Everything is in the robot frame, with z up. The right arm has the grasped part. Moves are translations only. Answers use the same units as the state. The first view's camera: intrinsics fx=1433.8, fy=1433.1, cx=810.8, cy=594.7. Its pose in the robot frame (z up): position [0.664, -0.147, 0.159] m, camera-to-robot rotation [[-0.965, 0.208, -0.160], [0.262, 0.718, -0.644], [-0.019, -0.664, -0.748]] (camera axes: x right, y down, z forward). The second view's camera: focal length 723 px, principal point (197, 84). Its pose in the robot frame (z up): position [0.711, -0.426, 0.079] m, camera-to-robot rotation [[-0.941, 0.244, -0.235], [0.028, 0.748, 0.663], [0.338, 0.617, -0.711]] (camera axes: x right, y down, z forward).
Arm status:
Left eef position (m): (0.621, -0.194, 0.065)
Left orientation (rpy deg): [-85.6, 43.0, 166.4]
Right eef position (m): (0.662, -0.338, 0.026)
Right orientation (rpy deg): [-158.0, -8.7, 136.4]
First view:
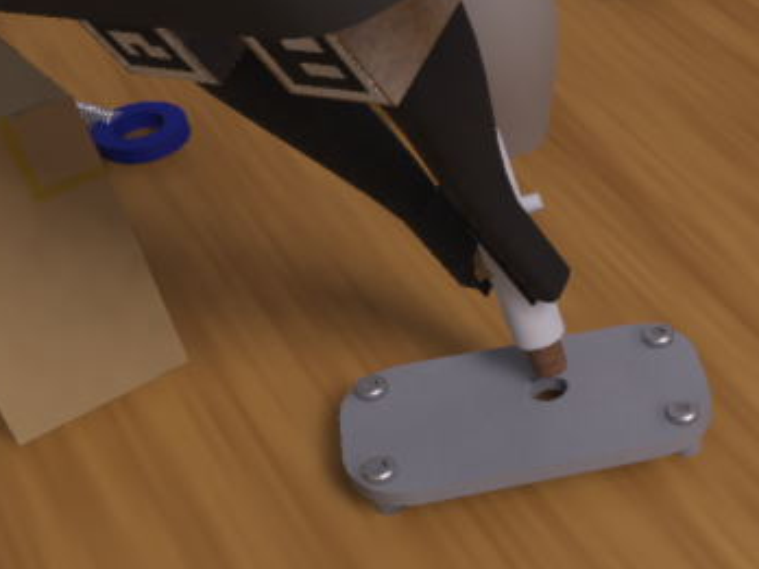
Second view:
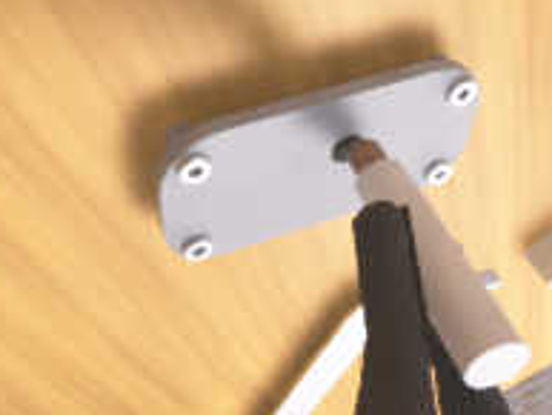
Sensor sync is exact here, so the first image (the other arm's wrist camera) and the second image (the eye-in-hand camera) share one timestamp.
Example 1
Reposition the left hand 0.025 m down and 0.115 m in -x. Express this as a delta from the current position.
(-0.115, 0.000, -0.025)
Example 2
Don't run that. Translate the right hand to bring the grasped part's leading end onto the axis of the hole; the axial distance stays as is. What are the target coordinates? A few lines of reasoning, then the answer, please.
Now at (0.662, -0.338, 0.026)
Move by (0.001, 0.002, 0.000)
x: 0.662 + 0.001 = 0.663
y: -0.338 + 0.002 = -0.336
z: 0.026 + 0.000 = 0.026
So: (0.663, -0.336, 0.026)
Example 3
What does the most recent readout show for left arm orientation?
[-85.6, 43.0, 166.4]
